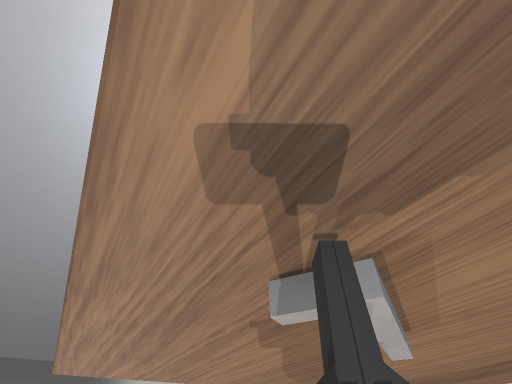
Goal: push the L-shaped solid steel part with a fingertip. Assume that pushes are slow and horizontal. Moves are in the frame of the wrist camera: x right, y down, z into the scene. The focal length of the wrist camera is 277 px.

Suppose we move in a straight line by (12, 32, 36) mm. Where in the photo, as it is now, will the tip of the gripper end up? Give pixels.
(333, 292)

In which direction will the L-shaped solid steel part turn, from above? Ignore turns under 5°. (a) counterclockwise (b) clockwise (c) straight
c
